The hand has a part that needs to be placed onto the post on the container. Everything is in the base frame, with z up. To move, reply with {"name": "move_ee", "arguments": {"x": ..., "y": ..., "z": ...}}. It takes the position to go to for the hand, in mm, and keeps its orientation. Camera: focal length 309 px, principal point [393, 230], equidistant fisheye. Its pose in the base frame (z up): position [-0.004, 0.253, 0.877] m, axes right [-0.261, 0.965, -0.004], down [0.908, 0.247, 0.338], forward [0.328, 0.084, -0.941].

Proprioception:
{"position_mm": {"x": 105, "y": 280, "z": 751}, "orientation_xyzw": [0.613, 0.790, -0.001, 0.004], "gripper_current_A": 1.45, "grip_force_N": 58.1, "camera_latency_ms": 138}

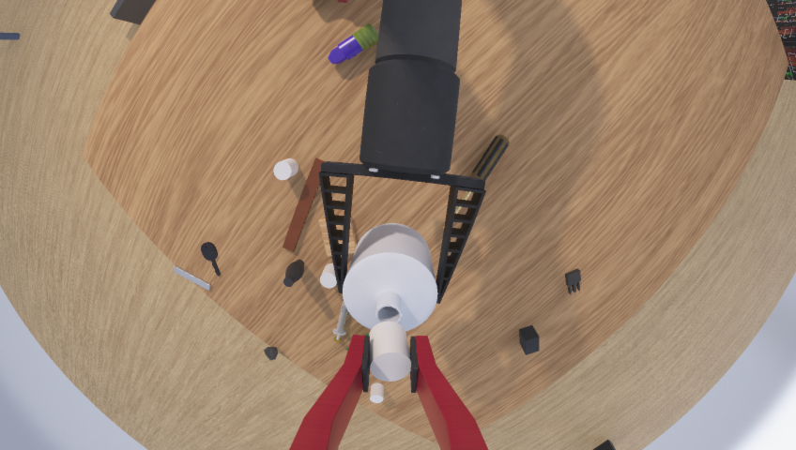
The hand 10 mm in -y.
{"name": "move_ee", "arguments": {"x": 105, "y": 270, "z": 751}}
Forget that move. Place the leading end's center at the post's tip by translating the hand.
{"name": "move_ee", "arguments": {"x": 100, "y": 279, "z": 737}}
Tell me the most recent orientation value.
[0.613, 0.790, -0.001, 0.004]
